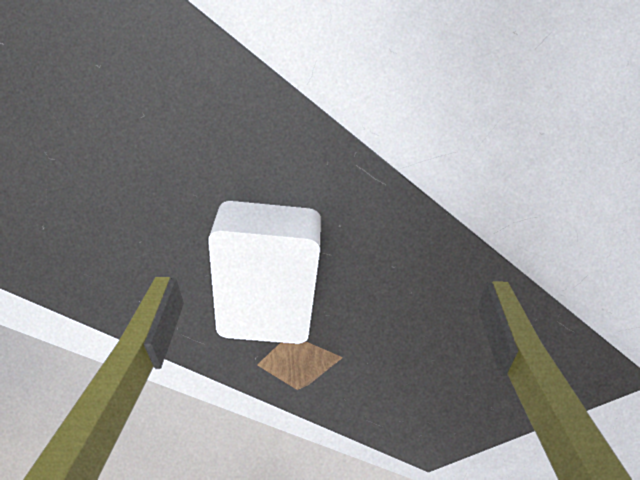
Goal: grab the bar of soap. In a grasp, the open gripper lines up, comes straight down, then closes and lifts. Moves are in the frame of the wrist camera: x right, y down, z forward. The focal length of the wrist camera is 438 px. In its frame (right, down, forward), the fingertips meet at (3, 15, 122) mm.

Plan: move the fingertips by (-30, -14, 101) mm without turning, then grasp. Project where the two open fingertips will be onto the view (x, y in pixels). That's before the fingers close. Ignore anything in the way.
(184, 239) and (348, 241)

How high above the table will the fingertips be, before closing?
8 mm

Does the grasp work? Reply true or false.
true

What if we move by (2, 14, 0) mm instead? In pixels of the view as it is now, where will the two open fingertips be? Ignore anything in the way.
(189, 341) and (490, 346)

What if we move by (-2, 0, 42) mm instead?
(212, 277) and (435, 280)

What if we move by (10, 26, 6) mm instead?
(221, 375) and (509, 380)

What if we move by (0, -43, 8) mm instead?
(188, 142) and (471, 144)

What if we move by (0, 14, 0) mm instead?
(180, 338) and (481, 343)

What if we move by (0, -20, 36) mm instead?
(211, 222) and (444, 225)

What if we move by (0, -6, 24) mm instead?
(203, 262) and (454, 266)
